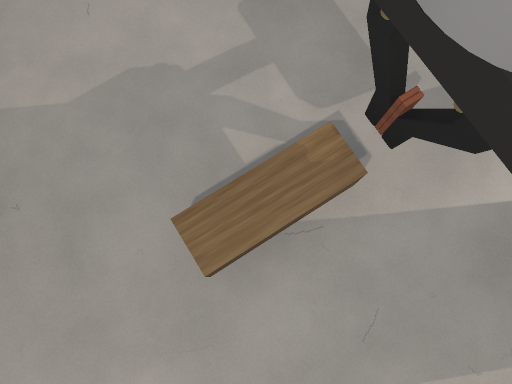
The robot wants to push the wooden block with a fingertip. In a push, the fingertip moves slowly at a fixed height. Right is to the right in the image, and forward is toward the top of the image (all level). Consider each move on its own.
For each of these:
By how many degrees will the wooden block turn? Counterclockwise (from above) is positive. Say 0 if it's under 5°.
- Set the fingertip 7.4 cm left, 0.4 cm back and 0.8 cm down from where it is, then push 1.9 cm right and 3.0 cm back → 0
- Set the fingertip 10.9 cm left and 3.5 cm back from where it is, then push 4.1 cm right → 27
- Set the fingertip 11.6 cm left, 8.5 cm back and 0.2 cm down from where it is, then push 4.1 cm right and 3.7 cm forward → 0
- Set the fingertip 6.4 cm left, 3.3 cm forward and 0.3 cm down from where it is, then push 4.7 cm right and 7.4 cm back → -54
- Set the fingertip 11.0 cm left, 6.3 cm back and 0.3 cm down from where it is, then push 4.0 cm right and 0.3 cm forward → 7
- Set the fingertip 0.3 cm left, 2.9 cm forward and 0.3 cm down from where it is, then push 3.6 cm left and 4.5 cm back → 0
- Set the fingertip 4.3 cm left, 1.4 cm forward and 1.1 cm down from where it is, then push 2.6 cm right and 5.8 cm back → -58
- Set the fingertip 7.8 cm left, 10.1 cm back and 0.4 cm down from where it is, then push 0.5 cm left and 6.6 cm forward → -40
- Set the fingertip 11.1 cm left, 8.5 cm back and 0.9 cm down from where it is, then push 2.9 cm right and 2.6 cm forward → 0
